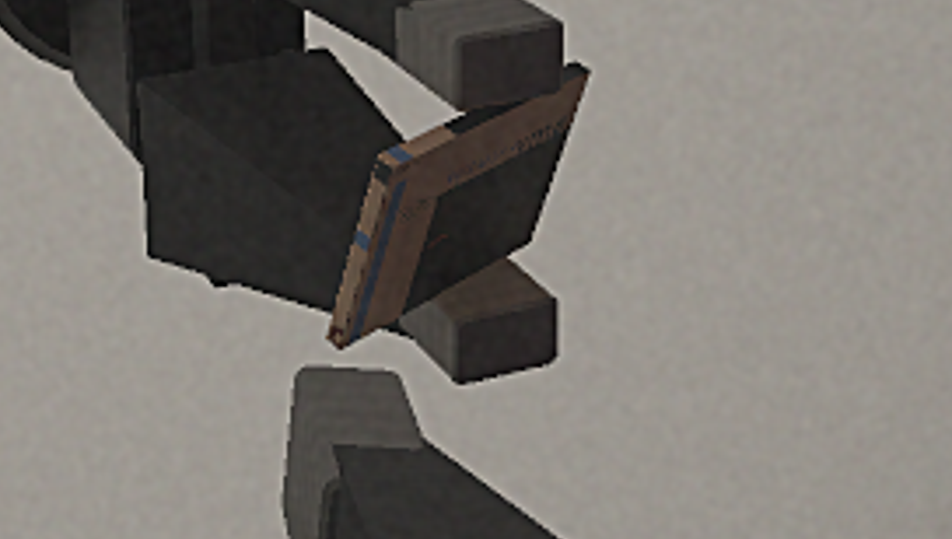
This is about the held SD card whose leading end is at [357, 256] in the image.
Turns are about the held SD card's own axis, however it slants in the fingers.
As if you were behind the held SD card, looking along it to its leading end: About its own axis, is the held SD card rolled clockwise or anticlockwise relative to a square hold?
anticlockwise

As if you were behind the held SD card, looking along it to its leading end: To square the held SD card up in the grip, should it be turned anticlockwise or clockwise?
clockwise

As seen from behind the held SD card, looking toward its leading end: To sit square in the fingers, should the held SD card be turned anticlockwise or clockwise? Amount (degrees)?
clockwise, 18 degrees
